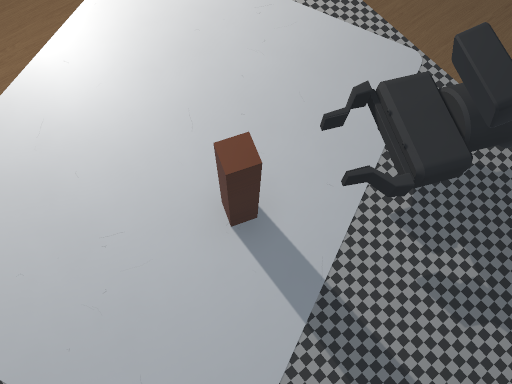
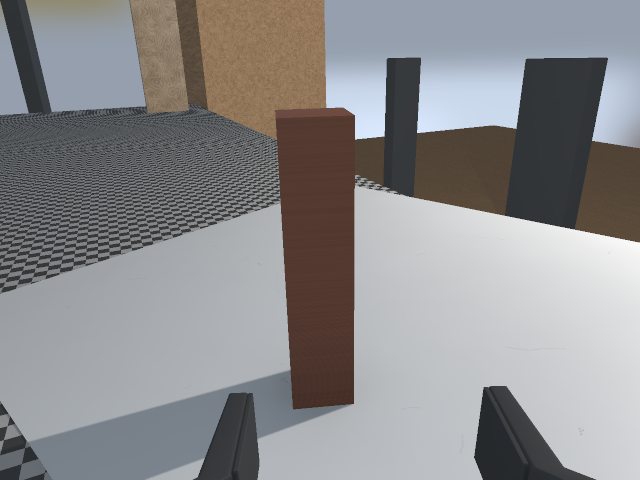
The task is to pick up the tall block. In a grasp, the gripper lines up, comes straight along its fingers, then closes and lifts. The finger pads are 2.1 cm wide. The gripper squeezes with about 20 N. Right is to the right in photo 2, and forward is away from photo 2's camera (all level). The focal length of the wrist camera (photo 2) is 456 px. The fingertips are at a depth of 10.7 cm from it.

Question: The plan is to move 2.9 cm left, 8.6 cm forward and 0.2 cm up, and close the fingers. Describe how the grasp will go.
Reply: A finger hits the tall block on the way in.

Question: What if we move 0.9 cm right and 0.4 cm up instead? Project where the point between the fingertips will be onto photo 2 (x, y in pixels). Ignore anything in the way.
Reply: [405, 410]
